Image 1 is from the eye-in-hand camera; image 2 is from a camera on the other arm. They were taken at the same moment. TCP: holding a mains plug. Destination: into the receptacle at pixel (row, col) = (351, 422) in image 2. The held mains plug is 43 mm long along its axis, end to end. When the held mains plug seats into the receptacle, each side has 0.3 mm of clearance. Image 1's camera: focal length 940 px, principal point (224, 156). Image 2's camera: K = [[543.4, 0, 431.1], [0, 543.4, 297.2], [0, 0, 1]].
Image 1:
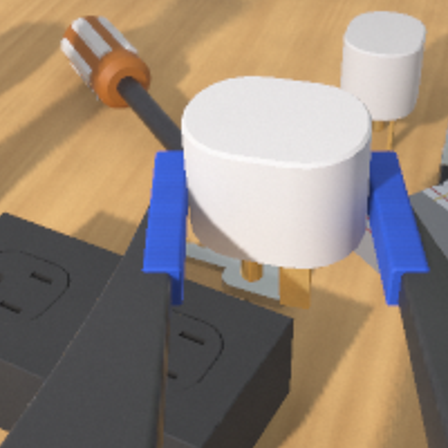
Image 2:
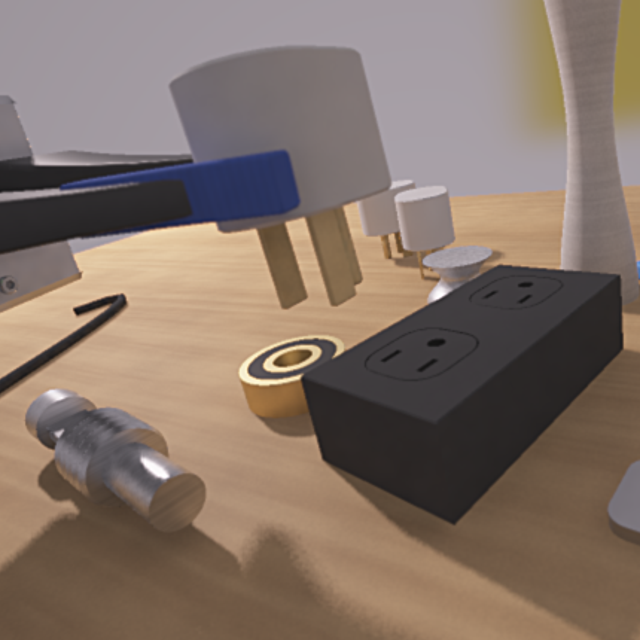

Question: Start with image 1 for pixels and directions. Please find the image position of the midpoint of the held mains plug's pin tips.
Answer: (278, 280)
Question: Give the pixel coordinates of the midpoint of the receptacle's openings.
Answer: (160, 346)
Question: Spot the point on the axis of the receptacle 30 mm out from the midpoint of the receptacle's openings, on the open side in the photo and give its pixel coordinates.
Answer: (155, 248)
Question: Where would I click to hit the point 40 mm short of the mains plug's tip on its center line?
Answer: (276, 131)
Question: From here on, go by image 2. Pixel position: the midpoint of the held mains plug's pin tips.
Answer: (335, 293)
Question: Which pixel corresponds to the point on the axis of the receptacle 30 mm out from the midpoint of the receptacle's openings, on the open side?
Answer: (401, 240)
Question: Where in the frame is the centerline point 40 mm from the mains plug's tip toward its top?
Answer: (275, 87)
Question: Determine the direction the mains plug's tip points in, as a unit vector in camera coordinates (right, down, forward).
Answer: [0.22, 0.94, 0.28]
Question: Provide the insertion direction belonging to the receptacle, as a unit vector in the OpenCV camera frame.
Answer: [0.16, 0.93, 0.34]
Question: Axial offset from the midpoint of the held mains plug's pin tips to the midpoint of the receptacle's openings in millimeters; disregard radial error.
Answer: 27.3 mm
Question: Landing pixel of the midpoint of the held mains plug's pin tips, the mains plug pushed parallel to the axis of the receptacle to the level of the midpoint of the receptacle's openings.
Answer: (362, 409)
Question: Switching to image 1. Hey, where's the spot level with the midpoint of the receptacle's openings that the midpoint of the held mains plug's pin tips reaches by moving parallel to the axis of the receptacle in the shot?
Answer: (274, 369)
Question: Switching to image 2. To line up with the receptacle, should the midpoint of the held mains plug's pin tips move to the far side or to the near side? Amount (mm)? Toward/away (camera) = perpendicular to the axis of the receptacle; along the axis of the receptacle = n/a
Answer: Far side, 22.5 mm
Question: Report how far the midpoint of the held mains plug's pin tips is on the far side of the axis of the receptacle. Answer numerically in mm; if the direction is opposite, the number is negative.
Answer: -22.5
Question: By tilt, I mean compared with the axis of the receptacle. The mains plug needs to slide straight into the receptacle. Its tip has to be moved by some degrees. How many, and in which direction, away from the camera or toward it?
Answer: 4 degrees, away from the camera.
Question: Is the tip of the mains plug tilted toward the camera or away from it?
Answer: toward
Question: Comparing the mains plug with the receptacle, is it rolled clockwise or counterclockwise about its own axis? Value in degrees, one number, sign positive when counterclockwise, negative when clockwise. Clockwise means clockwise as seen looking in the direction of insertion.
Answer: +12
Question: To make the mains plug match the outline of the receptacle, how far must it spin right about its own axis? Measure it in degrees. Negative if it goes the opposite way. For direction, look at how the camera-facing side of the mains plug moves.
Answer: -12
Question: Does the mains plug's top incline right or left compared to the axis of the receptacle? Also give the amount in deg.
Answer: Left, 3°
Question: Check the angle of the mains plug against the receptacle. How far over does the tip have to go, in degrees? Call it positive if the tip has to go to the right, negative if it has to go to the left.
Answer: -3°
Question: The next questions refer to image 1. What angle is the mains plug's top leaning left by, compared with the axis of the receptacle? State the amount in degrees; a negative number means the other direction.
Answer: +3
